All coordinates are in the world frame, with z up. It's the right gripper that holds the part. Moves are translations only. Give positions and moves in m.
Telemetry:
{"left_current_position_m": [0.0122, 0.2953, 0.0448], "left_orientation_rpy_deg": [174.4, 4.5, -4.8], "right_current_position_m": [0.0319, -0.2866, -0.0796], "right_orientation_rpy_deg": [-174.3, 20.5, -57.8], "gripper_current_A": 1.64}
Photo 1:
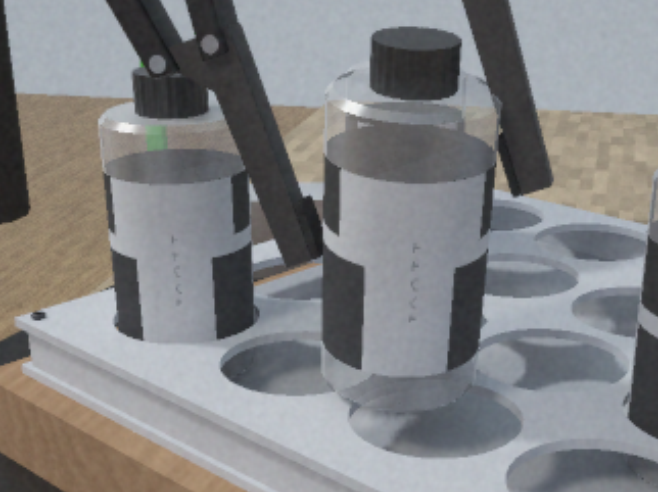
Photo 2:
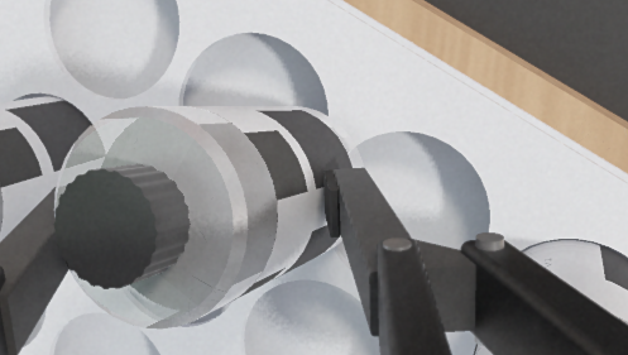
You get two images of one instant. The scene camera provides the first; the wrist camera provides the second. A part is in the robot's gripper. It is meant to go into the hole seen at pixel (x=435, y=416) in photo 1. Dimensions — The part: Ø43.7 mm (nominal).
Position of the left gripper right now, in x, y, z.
[0.0122, 0.2953, 0.0448]
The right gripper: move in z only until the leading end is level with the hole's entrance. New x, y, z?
[0.0319, -0.2866, -0.0820]
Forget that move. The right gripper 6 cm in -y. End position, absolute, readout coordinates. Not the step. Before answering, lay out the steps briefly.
Now at [0.0319, -0.2866, -0.0796]
Move by [0.0000, -0.0600, 0.0000]
x: 0.0319 + 0.0000 = 0.0319
y: -0.2866 - 0.0600 = -0.3466
z: -0.0796 + 0.0000 = -0.0796
Final answer: [0.0319, -0.3466, -0.0796]
